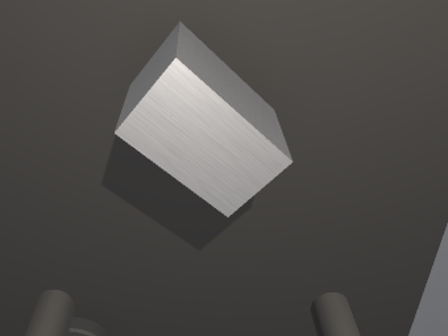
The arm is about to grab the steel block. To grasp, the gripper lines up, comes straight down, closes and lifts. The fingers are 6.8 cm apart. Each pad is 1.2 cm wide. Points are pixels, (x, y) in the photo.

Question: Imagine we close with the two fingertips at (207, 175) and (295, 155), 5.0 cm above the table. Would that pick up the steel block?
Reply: No.
